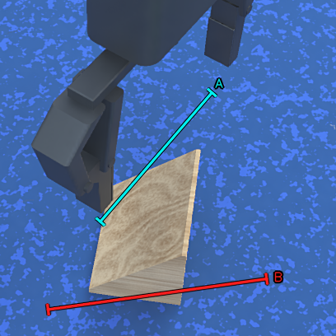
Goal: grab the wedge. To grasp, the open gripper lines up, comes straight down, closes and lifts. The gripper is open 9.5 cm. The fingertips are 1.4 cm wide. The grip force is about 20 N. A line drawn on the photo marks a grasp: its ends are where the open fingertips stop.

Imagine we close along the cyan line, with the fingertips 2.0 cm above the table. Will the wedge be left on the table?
Yes
